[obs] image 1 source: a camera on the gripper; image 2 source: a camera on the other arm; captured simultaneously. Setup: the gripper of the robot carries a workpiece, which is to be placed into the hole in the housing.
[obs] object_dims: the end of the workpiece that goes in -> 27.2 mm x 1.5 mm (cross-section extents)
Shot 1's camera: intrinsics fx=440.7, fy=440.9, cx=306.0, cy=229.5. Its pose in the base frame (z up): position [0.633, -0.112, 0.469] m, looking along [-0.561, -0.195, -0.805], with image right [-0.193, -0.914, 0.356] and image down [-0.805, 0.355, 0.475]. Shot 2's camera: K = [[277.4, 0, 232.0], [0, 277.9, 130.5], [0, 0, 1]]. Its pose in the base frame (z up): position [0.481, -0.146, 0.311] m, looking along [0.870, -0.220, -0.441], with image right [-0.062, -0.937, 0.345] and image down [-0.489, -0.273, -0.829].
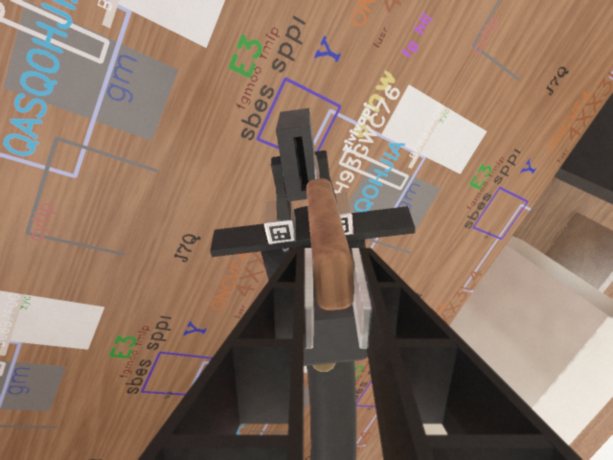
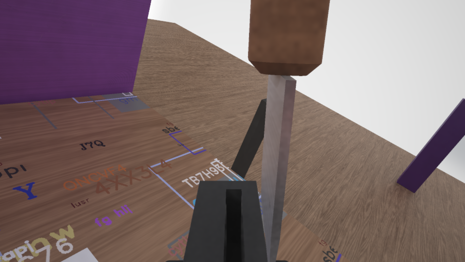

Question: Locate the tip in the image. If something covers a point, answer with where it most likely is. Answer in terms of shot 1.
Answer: (316, 177)
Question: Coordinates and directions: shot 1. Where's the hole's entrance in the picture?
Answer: (301, 164)
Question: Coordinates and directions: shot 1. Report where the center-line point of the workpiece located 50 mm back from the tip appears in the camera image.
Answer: (321, 210)
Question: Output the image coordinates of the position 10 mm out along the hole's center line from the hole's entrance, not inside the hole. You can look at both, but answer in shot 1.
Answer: (301, 170)
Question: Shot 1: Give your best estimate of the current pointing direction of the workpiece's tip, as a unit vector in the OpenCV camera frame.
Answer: [-0.03, -0.39, 0.92]
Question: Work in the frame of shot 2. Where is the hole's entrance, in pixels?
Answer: (234, 223)
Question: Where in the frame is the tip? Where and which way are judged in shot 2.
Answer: (265, 228)
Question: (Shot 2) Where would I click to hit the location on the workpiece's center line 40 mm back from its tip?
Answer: (282, 36)
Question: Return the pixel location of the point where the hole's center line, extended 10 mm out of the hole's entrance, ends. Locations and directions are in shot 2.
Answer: (234, 189)
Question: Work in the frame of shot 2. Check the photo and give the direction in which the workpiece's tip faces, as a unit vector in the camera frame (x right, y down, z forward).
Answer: [-0.04, 0.95, 0.30]
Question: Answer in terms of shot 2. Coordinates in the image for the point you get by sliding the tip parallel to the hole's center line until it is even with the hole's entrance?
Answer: (265, 244)
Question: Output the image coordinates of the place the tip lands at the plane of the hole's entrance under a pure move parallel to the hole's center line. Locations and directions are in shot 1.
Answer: (316, 174)
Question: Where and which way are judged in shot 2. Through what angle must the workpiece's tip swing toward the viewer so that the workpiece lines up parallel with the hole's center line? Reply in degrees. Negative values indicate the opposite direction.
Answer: -4
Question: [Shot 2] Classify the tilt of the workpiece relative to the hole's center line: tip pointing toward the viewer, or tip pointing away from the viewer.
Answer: Toward
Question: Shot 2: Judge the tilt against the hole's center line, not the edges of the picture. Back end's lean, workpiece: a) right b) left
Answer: a
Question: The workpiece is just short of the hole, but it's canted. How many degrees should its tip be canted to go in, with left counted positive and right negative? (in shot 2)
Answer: -2°
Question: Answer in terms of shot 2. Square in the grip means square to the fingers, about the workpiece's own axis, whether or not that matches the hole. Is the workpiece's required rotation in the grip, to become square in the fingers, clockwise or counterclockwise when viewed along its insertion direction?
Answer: Clockwise
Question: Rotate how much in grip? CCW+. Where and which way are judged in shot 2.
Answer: -5°
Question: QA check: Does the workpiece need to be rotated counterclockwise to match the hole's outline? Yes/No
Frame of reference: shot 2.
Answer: Yes
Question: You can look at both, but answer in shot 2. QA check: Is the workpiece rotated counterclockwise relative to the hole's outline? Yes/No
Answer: No
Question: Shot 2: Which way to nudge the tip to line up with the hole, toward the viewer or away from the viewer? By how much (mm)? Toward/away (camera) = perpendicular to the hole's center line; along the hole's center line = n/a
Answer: Away, 6.3 mm
